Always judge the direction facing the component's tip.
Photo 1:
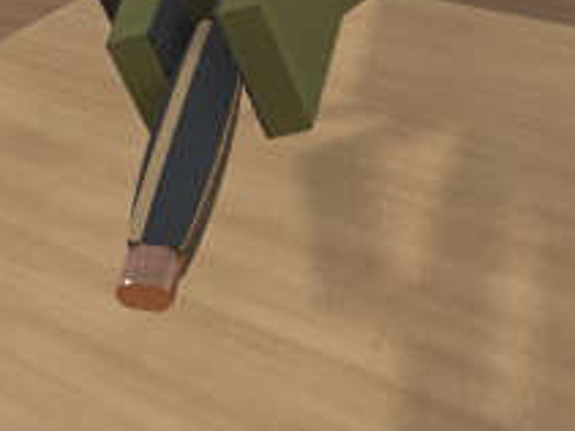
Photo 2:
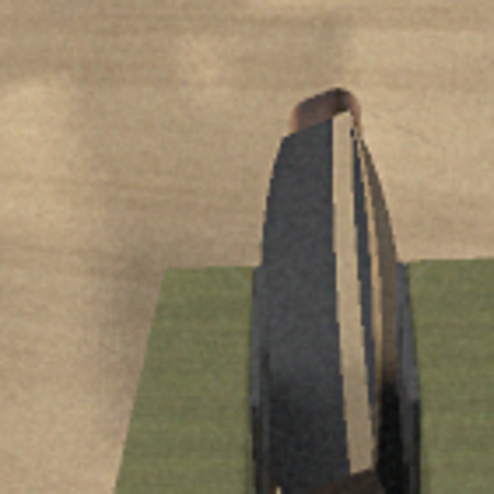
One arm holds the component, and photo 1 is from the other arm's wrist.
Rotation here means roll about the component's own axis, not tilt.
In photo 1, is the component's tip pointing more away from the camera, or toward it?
Toward
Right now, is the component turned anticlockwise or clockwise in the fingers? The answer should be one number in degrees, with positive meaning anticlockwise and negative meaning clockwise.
-22
